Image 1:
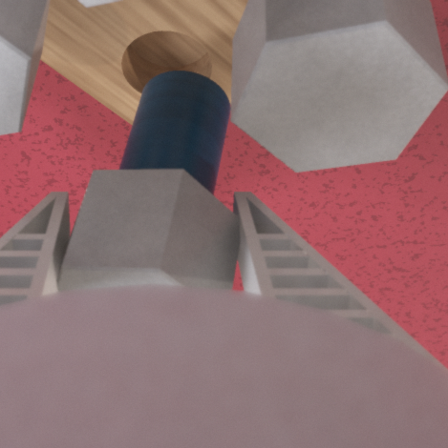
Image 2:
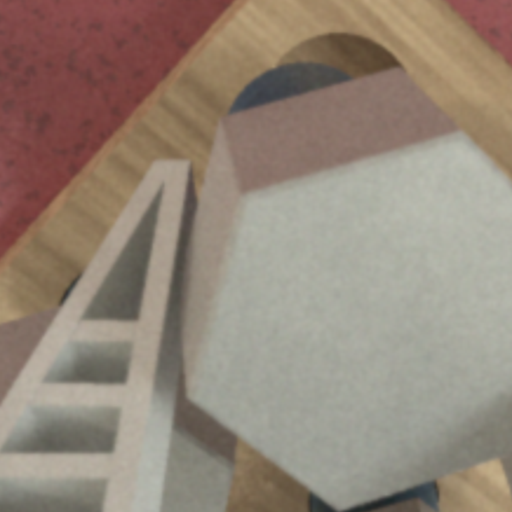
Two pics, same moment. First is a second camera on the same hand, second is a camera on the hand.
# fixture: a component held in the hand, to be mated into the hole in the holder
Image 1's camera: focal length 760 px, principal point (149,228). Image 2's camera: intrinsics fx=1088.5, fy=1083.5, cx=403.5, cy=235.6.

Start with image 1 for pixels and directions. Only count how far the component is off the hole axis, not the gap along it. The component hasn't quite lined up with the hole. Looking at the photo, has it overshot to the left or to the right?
It has overshot to the right.
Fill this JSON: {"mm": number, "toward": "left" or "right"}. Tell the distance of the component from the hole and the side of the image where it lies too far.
{"mm": 5.4, "toward": "right"}
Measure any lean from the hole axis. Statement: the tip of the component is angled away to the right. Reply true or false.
true
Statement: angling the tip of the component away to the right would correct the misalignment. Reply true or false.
false
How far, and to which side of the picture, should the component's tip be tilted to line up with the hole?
6.7° to the left
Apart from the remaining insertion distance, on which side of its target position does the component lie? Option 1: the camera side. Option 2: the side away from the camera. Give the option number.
1
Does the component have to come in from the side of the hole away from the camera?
No
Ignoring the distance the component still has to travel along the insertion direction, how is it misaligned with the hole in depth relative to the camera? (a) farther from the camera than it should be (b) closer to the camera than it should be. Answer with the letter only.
b
